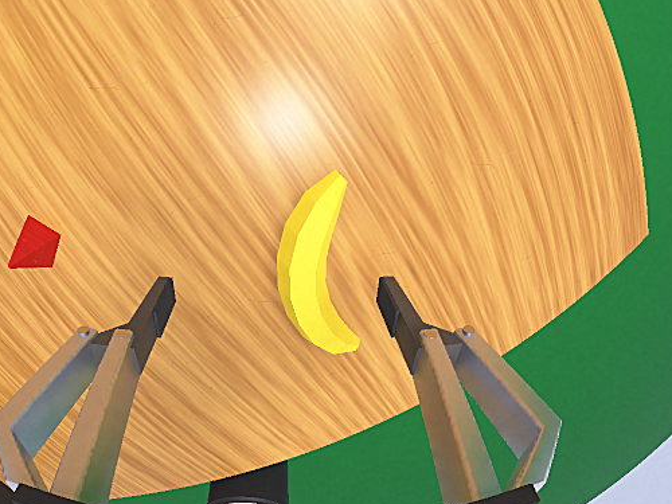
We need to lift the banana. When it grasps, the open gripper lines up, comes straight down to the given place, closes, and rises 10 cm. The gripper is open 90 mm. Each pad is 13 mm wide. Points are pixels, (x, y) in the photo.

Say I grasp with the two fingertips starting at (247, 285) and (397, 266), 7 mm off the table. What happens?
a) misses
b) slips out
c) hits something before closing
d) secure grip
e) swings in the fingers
d
